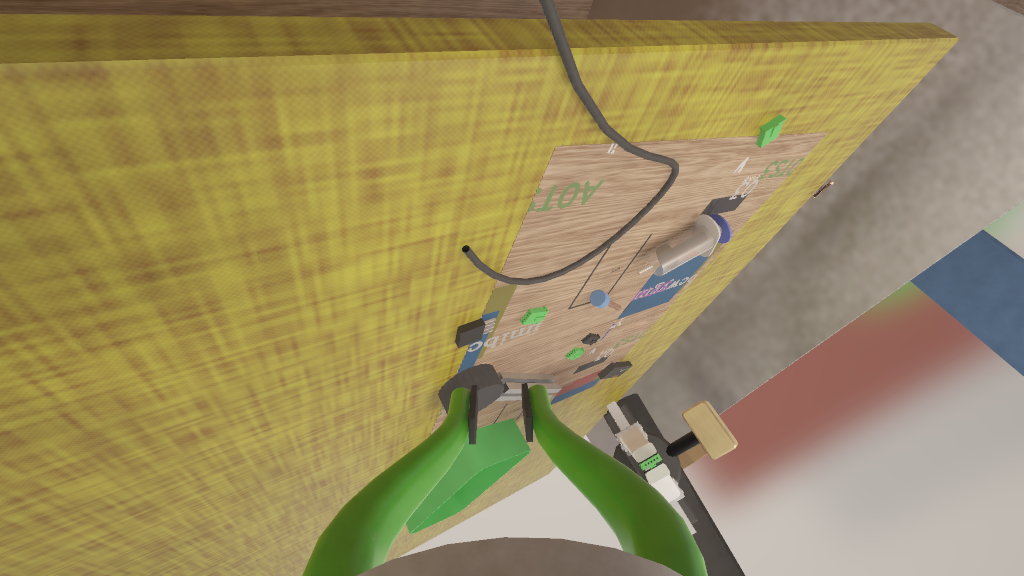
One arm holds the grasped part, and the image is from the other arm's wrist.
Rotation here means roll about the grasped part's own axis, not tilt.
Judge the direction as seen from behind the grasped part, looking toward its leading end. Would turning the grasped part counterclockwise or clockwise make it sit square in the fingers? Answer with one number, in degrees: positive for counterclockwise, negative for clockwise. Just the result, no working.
0

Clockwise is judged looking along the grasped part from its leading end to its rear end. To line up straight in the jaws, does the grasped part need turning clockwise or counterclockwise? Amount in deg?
0°
